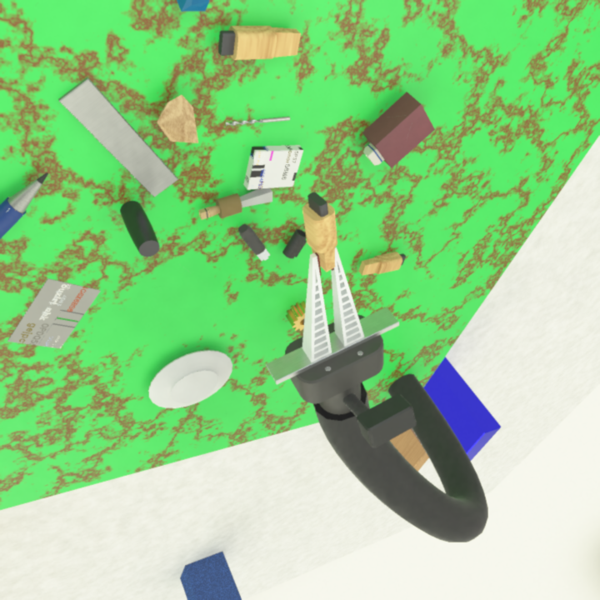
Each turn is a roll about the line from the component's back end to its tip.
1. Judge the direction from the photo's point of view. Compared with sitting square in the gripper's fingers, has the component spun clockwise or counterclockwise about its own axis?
Counterclockwise
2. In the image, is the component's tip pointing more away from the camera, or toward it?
Toward
